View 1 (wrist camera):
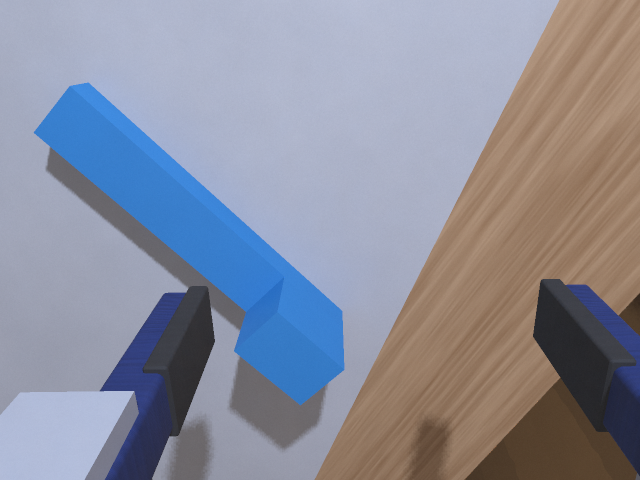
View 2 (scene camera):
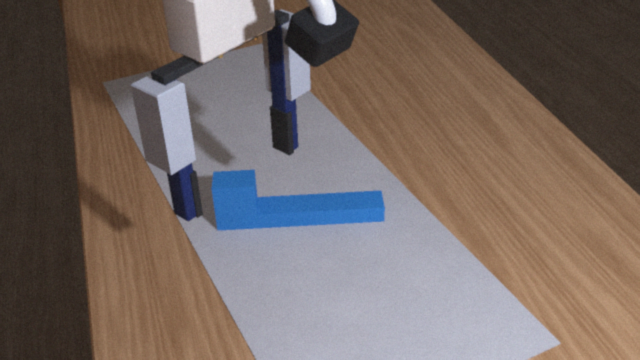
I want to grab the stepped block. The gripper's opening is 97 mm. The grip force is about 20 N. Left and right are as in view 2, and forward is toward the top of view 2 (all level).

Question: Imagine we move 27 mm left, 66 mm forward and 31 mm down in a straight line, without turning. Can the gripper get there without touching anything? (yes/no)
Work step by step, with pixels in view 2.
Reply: Path of the gripper's tip: (239, 179) to (219, 162)
Height above the table: 86 mm to 55 mm
Nothing is in the way.
Answer: yes
